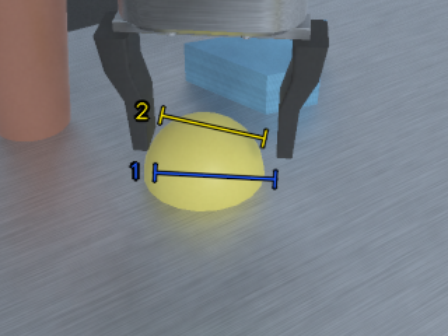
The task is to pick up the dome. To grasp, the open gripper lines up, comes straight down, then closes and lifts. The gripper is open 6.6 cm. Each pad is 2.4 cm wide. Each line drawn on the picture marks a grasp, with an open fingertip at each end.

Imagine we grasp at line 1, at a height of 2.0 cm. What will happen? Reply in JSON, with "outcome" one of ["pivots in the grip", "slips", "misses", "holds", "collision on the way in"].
{"outcome": "collision on the way in"}
